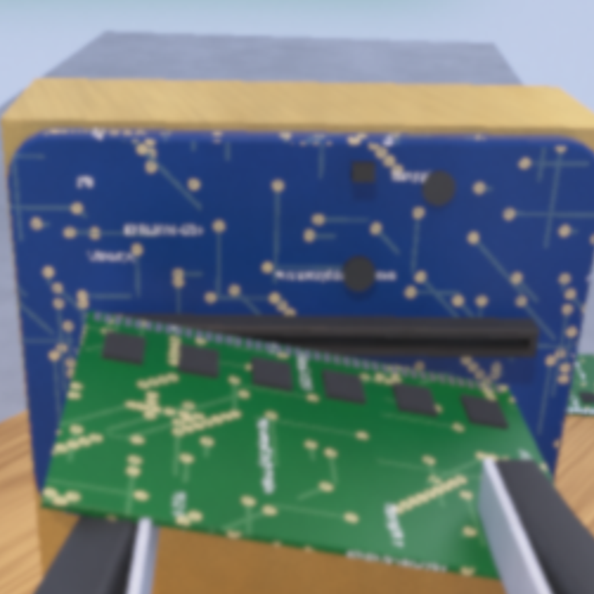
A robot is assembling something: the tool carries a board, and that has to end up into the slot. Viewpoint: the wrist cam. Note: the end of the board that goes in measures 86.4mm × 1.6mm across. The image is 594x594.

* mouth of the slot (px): (320, 342)
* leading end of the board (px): (302, 352)
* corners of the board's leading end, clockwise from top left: (99, 311), (497, 384), (495, 391), (98, 319)
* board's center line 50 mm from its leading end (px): (321, 482)
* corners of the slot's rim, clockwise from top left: (114, 333), (525, 338), (524, 350), (114, 346)
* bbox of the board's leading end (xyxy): [98, 311, 497, 391]
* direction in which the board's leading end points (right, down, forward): [-0.02, -0.54, 0.84]
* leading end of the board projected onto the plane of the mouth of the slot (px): (299, 336)
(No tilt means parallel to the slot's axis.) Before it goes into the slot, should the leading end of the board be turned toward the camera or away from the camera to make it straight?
away
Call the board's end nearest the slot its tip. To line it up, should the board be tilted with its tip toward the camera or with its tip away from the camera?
Tilt it 2° with its tip away from the camera.
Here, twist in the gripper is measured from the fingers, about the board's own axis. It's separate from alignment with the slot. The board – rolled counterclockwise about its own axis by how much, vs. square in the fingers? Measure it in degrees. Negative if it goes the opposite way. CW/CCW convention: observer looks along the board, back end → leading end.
-12
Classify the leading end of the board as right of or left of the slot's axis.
left
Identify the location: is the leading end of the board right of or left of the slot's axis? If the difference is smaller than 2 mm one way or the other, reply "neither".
left
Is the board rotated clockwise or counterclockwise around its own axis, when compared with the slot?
clockwise
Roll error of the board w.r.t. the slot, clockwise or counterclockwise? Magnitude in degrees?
clockwise, 11°
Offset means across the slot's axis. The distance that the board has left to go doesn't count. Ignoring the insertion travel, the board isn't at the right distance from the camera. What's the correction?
Move it farther from the camera.
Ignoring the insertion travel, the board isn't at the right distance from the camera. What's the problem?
It's too close to the camera.
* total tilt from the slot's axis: 2°
